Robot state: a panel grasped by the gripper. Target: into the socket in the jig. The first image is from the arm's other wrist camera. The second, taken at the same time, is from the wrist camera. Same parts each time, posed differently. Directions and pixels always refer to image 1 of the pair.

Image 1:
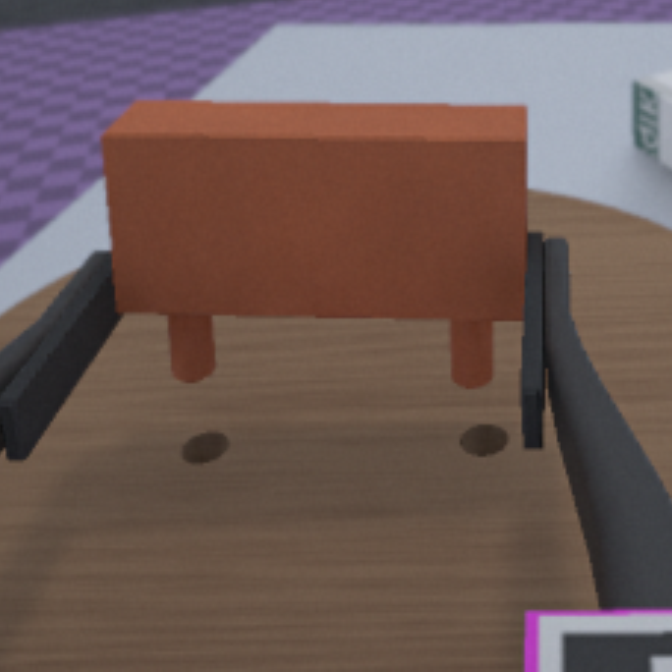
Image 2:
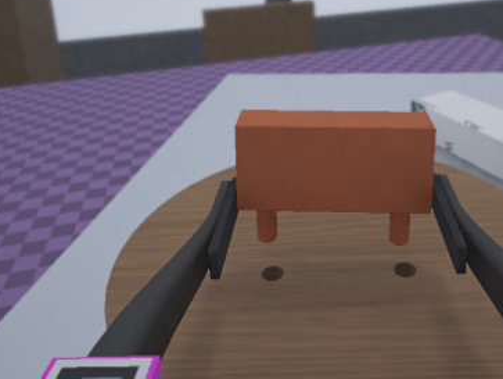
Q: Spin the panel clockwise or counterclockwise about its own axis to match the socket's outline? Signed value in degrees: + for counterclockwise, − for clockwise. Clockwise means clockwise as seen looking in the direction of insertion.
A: 1
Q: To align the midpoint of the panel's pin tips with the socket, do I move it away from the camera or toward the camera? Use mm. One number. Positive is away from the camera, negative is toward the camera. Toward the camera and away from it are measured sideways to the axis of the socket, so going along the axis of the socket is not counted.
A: -3.1
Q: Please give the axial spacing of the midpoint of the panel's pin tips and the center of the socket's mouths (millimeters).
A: 8.4 mm

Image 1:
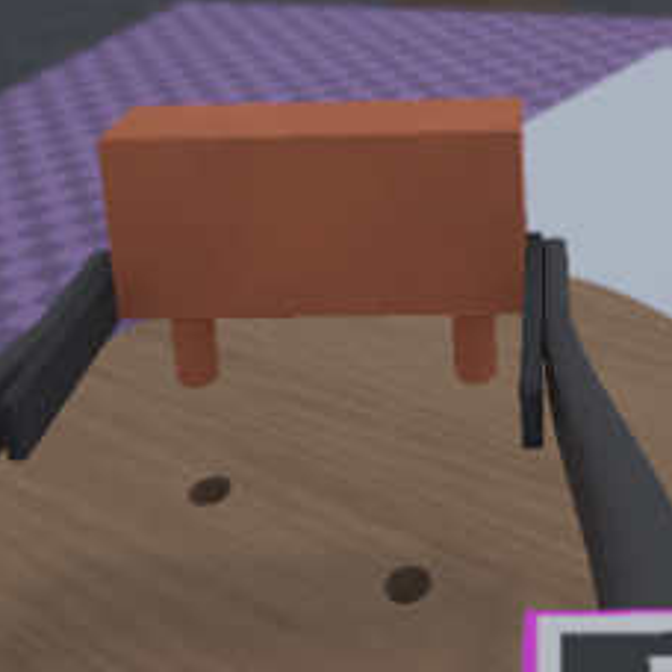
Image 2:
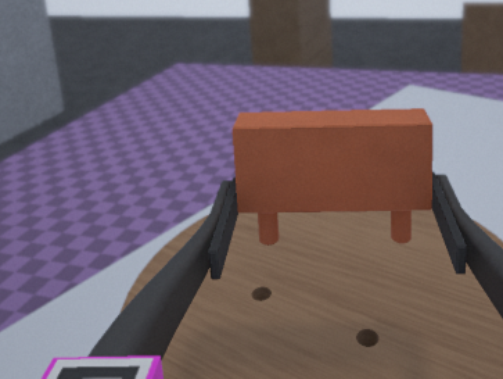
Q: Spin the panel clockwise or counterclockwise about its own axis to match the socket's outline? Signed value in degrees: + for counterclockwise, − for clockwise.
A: -30
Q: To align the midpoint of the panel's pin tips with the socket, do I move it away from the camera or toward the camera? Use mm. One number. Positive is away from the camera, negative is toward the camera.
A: 5.4
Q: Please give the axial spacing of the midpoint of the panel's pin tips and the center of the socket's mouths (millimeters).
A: 27.9 mm
